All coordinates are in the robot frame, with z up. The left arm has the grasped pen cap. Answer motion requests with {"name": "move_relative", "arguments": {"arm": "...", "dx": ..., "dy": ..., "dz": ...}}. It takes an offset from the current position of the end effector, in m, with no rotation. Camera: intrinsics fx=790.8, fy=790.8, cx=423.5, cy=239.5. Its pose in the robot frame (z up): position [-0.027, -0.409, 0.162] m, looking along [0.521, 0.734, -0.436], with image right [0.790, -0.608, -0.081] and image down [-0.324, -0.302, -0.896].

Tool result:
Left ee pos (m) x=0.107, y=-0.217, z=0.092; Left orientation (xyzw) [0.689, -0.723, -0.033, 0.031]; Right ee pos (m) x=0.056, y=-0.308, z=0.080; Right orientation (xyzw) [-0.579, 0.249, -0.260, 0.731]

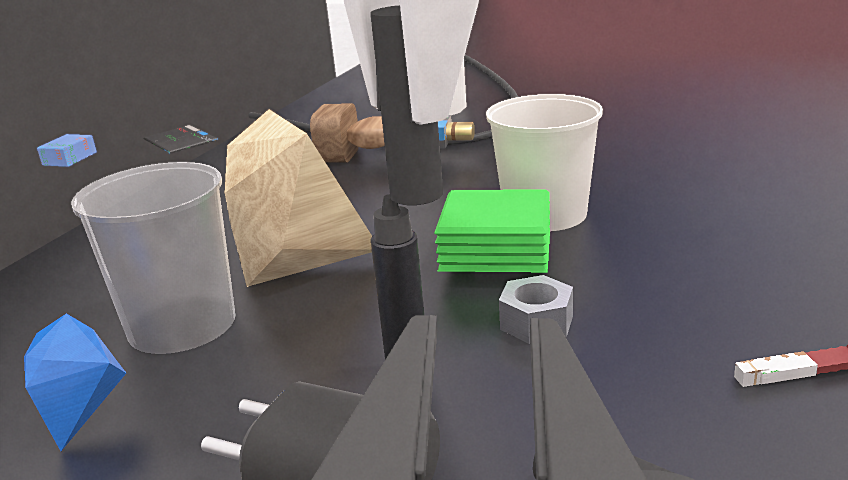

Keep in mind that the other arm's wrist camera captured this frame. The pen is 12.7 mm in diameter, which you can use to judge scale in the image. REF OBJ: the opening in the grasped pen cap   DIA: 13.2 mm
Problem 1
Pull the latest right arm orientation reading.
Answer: [-0.579, 0.249, -0.260, 0.731]

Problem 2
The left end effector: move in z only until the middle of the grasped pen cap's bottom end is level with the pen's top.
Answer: {"name": "move_relative", "arguments": {"arm": "left", "dx": 0.000, "dy": 0.000, "dz": 0.000}}
